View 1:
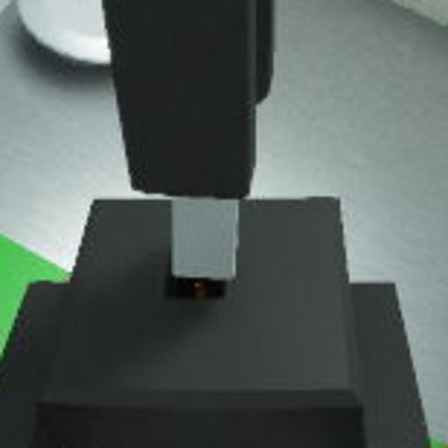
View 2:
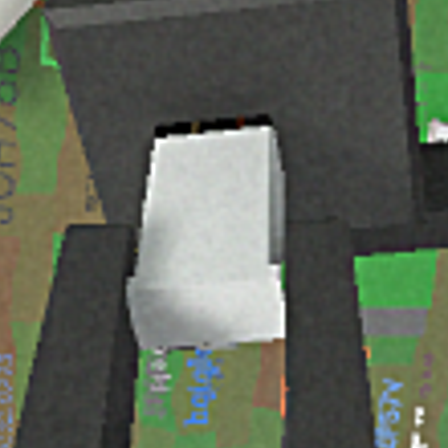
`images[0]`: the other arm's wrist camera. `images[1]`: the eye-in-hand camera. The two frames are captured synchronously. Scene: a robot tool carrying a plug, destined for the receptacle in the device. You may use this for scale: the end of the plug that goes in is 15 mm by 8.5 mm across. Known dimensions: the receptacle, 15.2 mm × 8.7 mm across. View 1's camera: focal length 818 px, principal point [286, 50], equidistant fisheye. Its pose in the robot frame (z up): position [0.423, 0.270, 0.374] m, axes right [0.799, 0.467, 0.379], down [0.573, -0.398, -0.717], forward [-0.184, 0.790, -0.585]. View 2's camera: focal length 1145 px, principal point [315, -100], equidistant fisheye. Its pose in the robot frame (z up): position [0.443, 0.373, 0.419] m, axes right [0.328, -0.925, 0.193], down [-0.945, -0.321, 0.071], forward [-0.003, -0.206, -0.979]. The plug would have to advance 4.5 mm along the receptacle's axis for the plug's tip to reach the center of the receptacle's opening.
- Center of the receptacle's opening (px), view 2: [216, 145]
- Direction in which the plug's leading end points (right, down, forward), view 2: [-0.02, -0.40, 0.92]
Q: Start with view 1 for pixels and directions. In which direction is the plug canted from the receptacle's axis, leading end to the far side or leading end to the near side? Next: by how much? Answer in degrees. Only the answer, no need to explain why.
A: Far side, 1°
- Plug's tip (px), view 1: [206, 244]
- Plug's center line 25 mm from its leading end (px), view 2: [209, 294]
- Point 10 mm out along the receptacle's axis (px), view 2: [213, 198]
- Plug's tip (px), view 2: [219, 158]
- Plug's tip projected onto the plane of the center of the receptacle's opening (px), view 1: [208, 267]
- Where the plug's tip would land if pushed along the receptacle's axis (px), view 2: [220, 135]
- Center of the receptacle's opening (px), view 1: [197, 264]
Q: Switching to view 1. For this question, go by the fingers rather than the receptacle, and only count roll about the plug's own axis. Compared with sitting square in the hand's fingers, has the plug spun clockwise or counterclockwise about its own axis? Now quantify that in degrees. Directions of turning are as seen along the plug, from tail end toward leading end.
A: Counterclockwise, 6°
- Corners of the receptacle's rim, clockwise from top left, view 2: [152, 125], [270, 113], [279, 164], [165, 175]
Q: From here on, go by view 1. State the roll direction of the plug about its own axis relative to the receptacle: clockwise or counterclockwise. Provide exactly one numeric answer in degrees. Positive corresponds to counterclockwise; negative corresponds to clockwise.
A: 1
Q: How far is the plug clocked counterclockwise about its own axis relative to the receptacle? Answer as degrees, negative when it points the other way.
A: 1
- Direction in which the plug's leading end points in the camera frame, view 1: [-0.08, 0.89, 0.45]
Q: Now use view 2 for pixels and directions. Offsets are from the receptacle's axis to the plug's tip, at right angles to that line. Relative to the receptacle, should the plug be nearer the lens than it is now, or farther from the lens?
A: Farther
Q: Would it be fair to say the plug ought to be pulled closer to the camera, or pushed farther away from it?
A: pushed
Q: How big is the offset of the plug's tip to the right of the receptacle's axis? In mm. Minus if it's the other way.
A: 0.4
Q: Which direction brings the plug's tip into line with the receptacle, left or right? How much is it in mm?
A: Left, 0.4 mm
